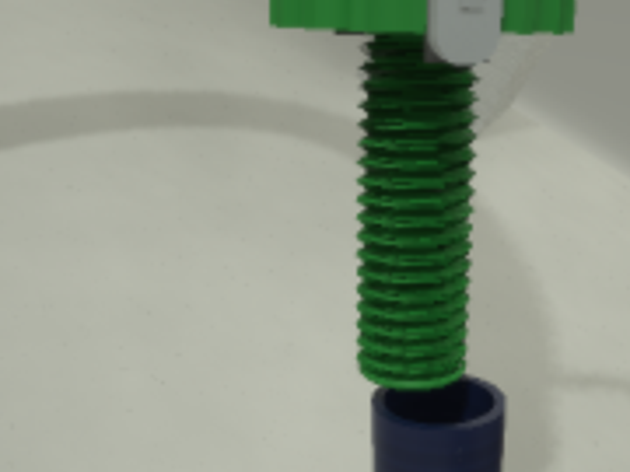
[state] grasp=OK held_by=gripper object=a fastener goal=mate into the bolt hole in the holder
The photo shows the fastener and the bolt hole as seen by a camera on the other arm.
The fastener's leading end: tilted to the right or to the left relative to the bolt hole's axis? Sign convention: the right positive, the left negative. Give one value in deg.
-0.2

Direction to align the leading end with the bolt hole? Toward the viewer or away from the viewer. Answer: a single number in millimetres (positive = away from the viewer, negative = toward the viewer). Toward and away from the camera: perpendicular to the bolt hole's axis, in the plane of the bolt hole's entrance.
-0.4

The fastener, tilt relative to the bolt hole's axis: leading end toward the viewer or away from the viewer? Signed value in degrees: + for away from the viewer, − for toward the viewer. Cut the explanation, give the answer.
-1.1

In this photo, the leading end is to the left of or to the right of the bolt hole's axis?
Left

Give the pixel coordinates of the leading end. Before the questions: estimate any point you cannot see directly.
(411, 369)

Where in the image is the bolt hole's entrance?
(438, 399)

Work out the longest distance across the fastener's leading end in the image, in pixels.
101 px

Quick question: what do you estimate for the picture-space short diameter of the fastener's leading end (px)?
39 px

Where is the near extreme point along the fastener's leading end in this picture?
(410, 390)

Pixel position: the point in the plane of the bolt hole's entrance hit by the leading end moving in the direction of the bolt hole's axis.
(411, 397)

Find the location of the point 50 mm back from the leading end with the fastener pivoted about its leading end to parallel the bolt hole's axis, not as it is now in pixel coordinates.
(417, 90)

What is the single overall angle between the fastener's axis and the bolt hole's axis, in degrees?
1.1 deg
